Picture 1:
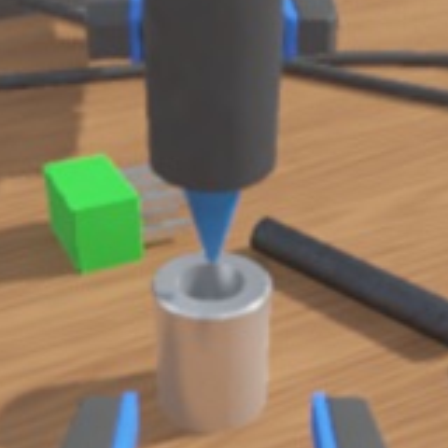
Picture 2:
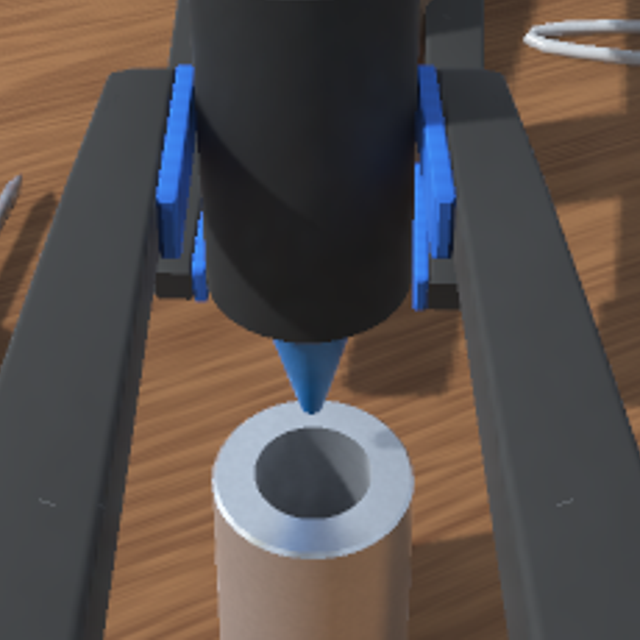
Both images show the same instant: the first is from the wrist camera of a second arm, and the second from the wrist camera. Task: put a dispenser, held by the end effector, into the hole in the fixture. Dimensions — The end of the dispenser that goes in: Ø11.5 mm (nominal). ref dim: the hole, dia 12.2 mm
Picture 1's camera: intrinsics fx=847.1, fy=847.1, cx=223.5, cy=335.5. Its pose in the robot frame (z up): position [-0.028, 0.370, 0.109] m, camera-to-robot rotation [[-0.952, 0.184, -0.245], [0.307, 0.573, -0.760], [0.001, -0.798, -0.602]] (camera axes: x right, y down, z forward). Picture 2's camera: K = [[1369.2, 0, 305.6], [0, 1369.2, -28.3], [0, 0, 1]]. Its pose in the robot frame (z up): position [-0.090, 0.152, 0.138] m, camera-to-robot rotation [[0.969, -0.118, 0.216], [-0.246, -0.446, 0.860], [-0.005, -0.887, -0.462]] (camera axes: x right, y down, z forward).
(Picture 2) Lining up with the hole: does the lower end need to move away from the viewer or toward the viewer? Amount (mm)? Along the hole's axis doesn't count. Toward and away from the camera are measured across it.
Toward, 2.8 mm

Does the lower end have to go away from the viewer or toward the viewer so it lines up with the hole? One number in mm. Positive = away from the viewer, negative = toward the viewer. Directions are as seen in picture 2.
-2.8

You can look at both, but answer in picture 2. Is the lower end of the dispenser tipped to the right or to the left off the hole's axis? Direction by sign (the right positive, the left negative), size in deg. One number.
0.6

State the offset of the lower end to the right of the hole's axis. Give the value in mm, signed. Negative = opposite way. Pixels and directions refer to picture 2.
-0.1
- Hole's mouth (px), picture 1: (211, 281)
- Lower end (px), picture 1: (212, 259)
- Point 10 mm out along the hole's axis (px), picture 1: (210, 232)
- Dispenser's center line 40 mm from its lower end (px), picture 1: (212, 14)
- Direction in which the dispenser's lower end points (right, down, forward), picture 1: [-0.01, 0.80, 0.60]
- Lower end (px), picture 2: (311, 405)
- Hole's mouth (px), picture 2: (313, 471)
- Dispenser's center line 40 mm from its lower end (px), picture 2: (305, 77)
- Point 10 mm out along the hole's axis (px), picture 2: (312, 399)
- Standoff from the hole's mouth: 6.4 mm
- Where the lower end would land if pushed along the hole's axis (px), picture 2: (312, 450)
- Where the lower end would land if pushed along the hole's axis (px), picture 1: (212, 290)

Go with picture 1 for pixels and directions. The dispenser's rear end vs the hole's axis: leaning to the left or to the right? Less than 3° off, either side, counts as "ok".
ok
